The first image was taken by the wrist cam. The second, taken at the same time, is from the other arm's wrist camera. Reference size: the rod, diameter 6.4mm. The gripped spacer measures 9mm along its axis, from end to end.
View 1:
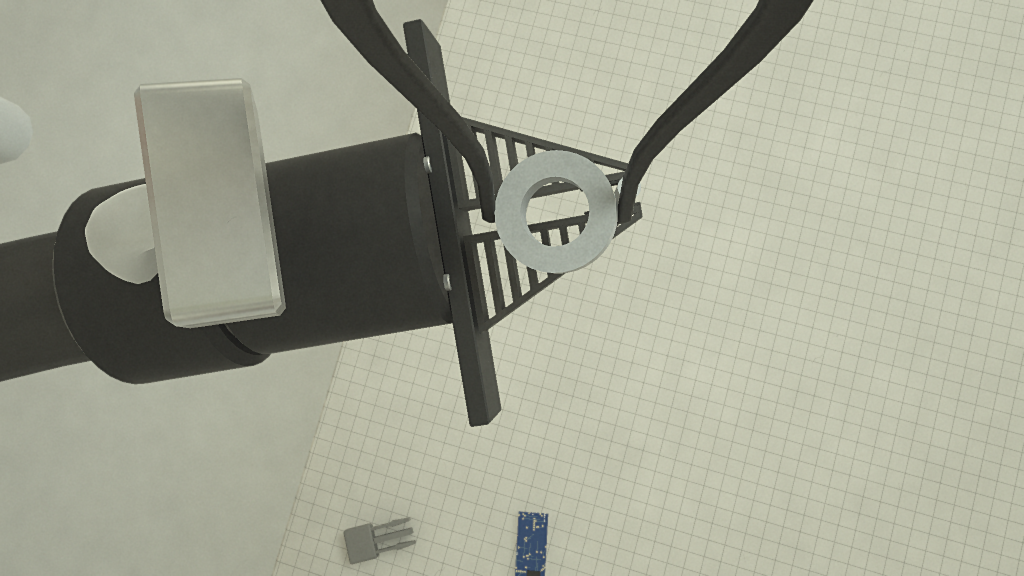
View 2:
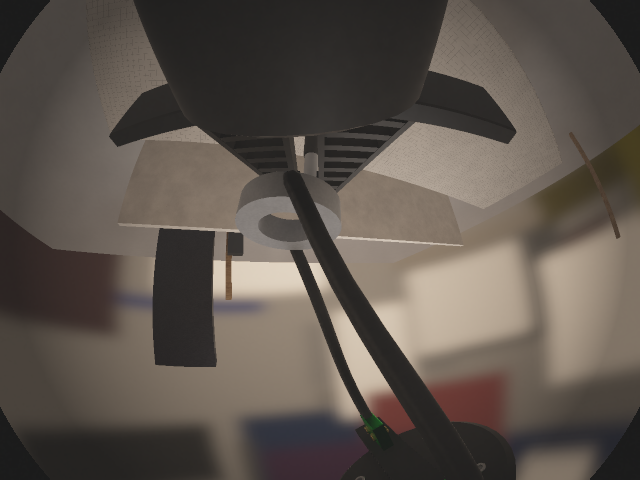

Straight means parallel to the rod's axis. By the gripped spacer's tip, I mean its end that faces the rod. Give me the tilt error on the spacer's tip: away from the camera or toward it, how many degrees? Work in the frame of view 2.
Away from the camera, 7°

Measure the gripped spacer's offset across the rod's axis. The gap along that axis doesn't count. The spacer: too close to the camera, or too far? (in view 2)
Too close

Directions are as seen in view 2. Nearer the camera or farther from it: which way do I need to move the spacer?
Farther from it.
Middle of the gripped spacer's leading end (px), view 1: [558, 214]
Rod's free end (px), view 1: [629, 187]
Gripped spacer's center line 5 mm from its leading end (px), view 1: [556, 213]
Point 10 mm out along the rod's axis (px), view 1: [632, 181]
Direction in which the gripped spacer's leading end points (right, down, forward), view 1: [0.19, 0.00, 0.98]
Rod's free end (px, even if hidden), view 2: [308, 221]
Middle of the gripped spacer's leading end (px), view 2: [289, 205]
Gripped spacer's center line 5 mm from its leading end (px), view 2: [288, 218]
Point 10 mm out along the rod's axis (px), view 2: [307, 245]
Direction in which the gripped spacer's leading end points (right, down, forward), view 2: [0.01, -0.90, 0.44]
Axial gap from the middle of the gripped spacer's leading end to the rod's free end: 3.1 mm
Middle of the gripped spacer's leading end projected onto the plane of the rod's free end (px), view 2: [290, 196]
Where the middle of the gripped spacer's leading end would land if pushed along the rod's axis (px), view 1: [558, 216]

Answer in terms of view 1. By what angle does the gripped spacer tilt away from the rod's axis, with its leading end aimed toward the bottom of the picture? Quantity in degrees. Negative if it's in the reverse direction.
0
